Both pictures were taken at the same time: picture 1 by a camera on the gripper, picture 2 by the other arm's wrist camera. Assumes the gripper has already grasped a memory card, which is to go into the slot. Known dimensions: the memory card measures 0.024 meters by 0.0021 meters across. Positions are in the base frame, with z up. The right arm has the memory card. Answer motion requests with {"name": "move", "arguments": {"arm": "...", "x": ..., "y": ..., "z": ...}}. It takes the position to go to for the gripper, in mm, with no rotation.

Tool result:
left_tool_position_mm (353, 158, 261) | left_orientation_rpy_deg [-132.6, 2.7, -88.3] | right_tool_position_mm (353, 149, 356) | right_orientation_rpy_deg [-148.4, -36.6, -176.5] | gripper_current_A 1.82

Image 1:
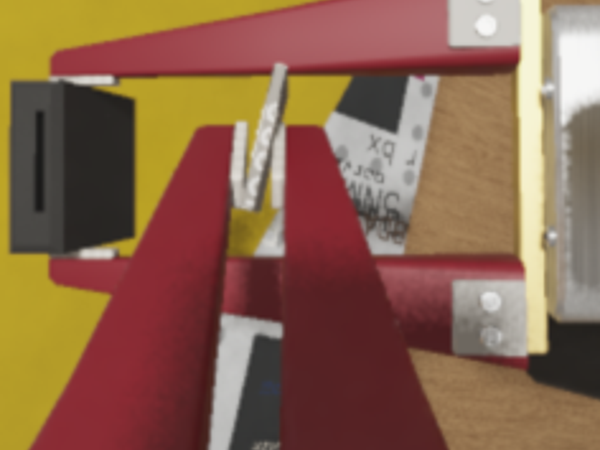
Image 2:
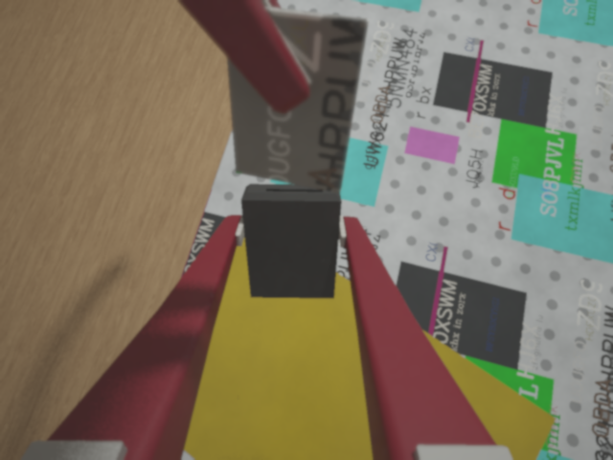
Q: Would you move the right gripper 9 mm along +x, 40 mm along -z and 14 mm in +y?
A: {"name": "move", "arguments": {"arm": "right", "x": 362, "y": 163, "z": 316}}
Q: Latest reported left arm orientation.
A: [-132.6, 2.7, -88.3]
